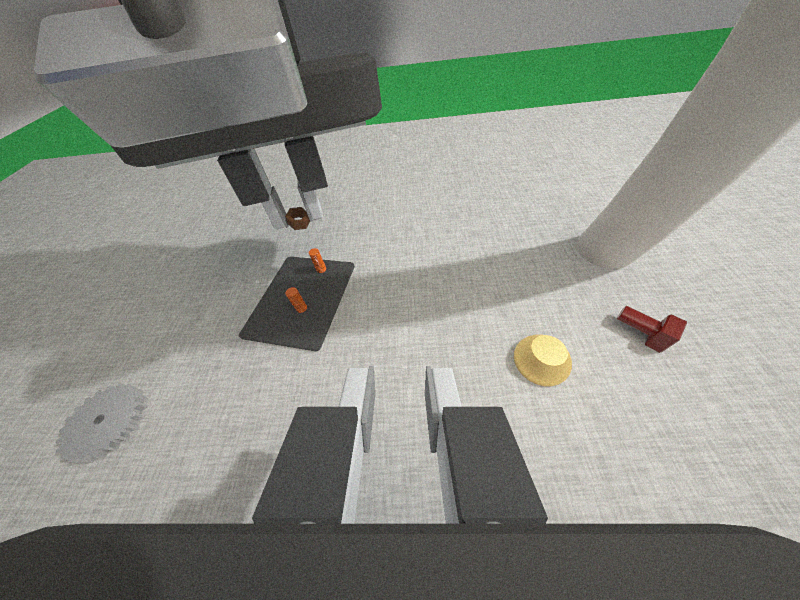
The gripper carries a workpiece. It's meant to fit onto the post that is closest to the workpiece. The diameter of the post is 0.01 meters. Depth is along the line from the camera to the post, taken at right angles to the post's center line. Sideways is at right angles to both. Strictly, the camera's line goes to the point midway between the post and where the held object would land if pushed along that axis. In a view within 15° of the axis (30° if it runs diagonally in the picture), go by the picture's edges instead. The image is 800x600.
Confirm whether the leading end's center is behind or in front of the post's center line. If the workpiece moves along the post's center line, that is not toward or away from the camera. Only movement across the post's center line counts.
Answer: in front
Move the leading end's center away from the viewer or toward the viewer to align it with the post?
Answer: away
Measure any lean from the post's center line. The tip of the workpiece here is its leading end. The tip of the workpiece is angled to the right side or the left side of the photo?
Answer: It is angled to the left side.
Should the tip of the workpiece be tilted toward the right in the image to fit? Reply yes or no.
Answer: yes
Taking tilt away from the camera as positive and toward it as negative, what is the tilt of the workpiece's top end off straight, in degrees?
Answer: -15°
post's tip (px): (313, 251)
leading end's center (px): (298, 222)
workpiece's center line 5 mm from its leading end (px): (298, 218)
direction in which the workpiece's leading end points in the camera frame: [-0.18, 0.46, 0.87]
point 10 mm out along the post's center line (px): (309, 243)
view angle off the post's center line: 51 degrees
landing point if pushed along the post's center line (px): (313, 254)
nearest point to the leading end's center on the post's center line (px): (299, 219)
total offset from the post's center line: 4 mm
